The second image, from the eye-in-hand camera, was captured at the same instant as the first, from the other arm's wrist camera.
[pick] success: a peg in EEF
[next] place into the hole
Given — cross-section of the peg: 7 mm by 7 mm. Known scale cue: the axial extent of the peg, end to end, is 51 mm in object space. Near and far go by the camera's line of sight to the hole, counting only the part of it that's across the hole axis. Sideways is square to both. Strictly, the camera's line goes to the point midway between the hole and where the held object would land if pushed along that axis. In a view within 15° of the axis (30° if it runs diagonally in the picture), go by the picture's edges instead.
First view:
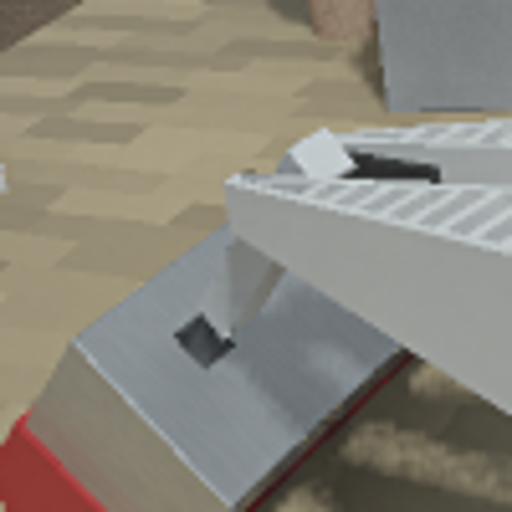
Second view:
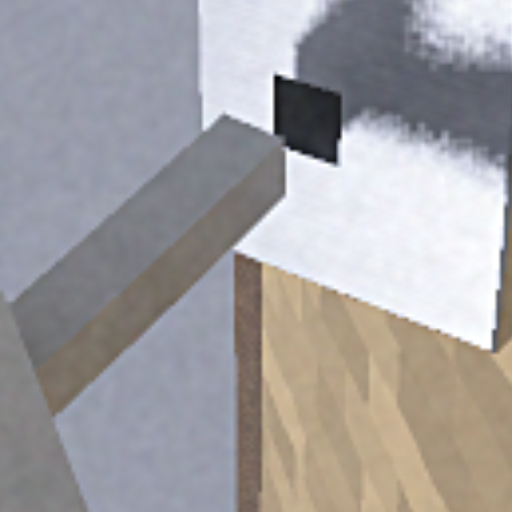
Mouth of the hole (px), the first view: (204, 340)
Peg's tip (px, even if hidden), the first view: (225, 313)
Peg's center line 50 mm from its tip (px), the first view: (321, 160)
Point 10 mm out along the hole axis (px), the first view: (226, 309)
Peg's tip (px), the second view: (257, 151)
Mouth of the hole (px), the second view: (307, 120)
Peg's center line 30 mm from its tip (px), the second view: (55, 339)
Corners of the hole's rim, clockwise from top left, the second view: (274, 73), (341, 94), (339, 167), (274, 144)
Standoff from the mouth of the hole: 8.8 mm
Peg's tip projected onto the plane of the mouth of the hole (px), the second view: (308, 118)
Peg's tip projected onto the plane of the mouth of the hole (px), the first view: (206, 340)

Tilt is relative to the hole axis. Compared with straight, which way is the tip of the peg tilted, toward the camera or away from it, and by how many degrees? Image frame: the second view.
Toward the camera, 7°

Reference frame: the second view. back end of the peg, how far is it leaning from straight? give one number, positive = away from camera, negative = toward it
+7°

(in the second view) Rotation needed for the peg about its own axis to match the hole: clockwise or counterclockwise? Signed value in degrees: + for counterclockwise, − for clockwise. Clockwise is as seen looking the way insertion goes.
+5

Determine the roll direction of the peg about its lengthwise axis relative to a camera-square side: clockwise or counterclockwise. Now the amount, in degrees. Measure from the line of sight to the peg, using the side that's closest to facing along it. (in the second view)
Counterclockwise, 36°

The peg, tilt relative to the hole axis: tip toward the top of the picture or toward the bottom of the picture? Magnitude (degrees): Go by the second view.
Up, 8°

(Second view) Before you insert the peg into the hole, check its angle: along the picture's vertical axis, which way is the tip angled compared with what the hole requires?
Up

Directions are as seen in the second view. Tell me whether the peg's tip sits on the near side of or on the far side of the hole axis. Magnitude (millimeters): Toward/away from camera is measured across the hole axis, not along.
Near side, 0.3 mm

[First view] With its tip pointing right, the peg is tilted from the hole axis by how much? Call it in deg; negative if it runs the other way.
+2
